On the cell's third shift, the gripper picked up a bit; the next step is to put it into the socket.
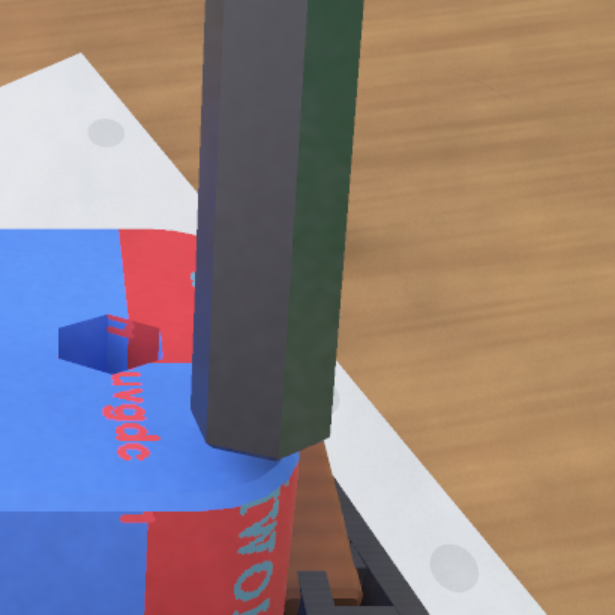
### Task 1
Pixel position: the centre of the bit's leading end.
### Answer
[258, 430]
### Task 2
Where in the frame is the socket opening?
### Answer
[110, 342]
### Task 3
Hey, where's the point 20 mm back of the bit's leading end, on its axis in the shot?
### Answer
[276, 100]
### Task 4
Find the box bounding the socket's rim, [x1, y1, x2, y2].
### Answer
[58, 315, 163, 372]
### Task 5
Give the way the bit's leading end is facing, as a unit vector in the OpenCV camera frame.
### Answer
[0.00, 0.96, 0.29]
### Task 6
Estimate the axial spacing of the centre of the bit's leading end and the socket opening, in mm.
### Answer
3.0 mm
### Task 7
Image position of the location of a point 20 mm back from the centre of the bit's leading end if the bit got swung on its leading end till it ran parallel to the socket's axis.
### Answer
[284, 110]
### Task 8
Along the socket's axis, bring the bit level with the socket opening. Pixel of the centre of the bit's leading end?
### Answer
[254, 471]
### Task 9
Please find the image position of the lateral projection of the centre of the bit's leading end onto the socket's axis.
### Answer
[110, 307]
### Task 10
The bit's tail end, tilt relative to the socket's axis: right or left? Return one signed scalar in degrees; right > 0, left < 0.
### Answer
-0.8
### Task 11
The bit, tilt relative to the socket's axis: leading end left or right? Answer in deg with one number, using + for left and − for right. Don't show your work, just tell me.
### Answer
-0.8
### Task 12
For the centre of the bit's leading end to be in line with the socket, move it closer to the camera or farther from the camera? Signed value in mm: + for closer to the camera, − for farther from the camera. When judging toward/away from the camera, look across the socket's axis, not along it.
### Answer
-14.3
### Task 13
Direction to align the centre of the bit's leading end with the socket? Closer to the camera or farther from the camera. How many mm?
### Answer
Farther, 14.3 mm
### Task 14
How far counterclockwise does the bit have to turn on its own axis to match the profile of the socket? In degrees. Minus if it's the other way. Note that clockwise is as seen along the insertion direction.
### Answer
-5.8
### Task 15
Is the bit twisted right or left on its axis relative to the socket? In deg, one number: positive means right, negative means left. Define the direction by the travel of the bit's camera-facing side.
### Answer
5.8
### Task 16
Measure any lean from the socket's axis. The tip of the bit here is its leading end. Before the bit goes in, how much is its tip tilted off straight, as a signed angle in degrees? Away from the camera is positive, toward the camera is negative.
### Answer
-6.4°
